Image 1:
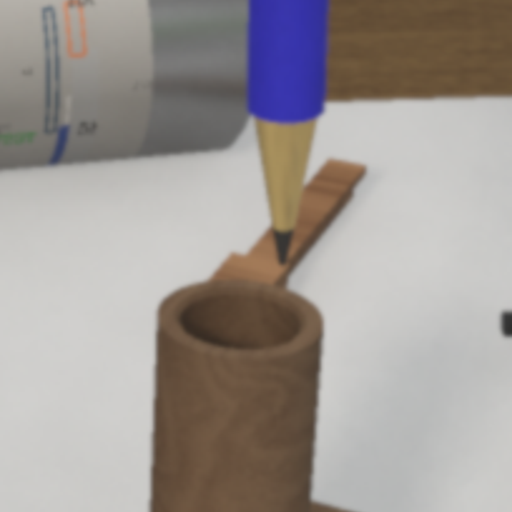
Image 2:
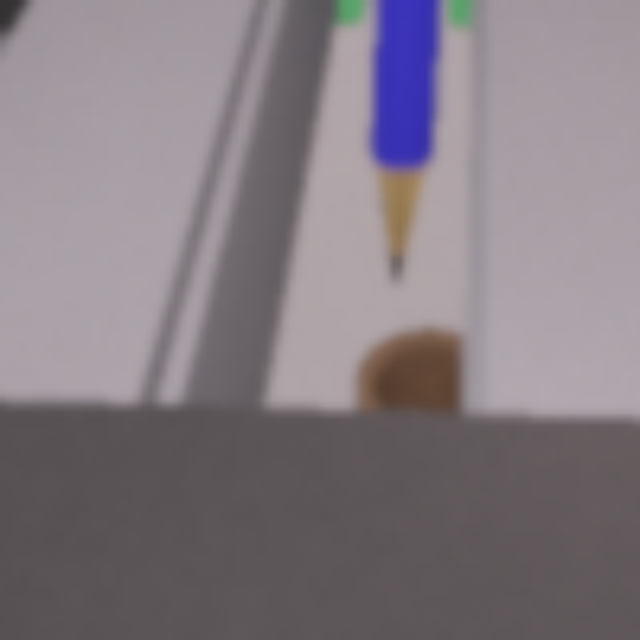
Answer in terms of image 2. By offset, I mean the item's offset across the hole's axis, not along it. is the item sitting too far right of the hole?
no

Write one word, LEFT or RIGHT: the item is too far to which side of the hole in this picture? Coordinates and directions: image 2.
LEFT

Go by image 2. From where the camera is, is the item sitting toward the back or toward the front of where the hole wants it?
back

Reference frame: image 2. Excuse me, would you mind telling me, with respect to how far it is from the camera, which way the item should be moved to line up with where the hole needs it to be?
Nearer the camera

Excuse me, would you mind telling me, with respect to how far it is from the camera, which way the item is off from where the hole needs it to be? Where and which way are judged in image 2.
Too far from the camera

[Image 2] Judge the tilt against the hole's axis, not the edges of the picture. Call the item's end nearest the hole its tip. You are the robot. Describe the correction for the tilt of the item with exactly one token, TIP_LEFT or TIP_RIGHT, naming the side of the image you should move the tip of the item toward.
TIP_RIGHT

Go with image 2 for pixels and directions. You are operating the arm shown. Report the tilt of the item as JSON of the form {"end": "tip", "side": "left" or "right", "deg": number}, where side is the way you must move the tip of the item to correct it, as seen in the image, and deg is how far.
{"end": "tip", "side": "right", "deg": 2.1}

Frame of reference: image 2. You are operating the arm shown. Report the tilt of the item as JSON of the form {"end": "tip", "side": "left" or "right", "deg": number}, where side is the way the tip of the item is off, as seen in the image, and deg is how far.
{"end": "tip", "side": "left", "deg": 2.1}
